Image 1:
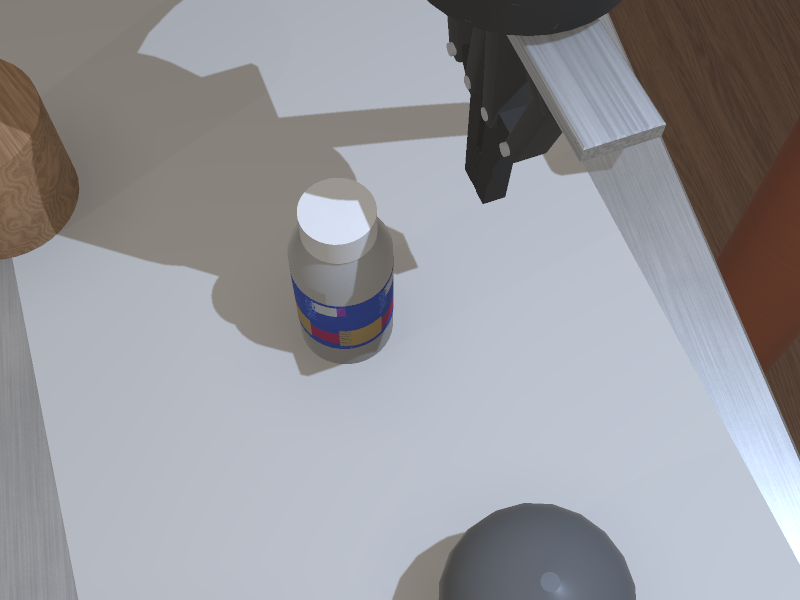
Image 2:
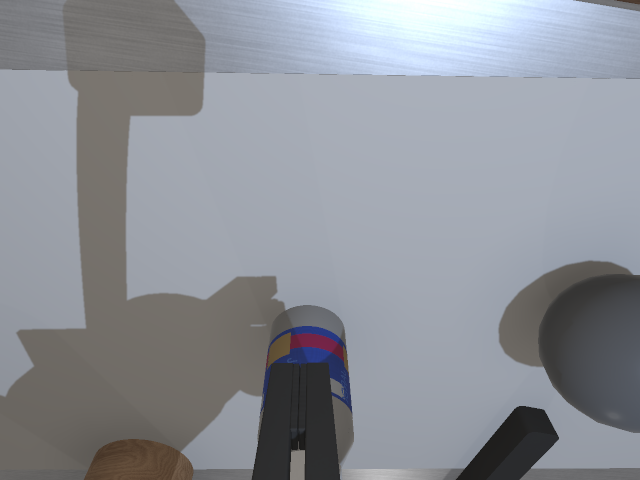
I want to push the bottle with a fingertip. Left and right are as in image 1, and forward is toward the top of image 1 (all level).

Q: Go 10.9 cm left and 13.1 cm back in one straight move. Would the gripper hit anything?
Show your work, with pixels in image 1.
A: Path of the gripper's tip: (485, 182) to (145, 533)
Height above the table: 7.4 cm to 7.4 cm
Nothing is in the way.
Answer: No.
